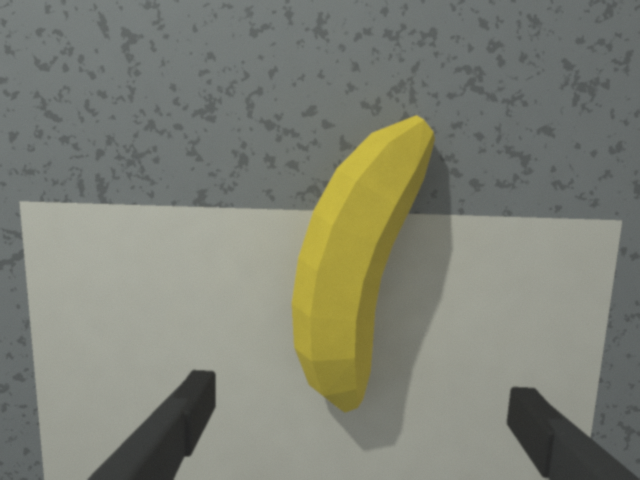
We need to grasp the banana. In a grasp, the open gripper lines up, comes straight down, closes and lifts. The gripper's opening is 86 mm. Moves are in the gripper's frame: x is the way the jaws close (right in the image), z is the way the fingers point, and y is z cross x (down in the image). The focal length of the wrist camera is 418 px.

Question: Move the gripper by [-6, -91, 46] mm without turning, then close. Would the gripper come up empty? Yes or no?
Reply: Yes

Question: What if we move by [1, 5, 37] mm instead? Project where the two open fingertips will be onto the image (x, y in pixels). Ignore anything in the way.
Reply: [244, 353] and [468, 365]

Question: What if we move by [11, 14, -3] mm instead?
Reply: [250, 441] and [545, 458]

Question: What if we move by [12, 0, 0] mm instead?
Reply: [254, 391] and [547, 407]

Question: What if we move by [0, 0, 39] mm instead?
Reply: [244, 338] and [466, 349]

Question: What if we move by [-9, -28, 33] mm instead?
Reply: [217, 270] and [454, 281]
